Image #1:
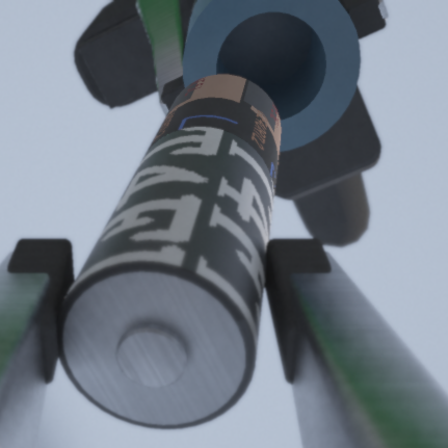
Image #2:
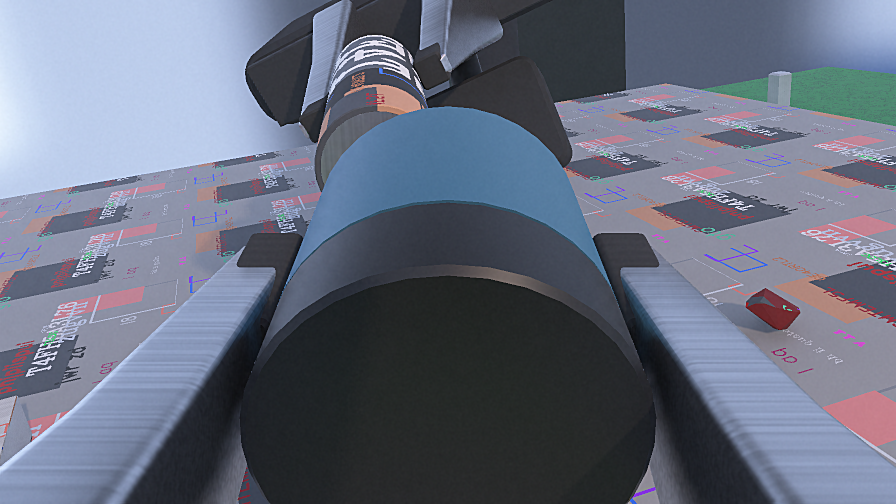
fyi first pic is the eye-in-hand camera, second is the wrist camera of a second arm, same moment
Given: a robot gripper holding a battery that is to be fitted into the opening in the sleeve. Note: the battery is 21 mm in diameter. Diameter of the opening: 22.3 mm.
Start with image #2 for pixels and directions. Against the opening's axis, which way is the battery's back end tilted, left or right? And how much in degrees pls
Left, 5°
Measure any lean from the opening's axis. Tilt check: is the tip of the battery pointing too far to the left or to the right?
right
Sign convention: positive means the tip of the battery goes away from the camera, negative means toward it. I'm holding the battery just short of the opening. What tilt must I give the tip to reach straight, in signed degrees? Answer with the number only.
3
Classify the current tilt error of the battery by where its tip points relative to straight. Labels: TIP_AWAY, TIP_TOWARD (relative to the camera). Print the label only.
TIP_TOWARD
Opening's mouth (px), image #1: (270, 68)
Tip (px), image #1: (223, 130)
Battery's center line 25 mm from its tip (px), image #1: (206, 183)
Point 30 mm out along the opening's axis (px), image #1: (281, 112)
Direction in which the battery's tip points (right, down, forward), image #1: [0.16, -0.48, 0.86]
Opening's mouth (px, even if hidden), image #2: (448, 234)
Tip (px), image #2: (379, 168)
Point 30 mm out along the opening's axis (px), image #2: (448, 157)
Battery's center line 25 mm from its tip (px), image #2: (377, 126)
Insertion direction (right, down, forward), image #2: [0.00, 0.47, -0.88]
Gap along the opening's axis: 21.4 mm
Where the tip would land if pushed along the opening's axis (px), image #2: (365, 225)
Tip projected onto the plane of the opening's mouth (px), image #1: (223, 97)
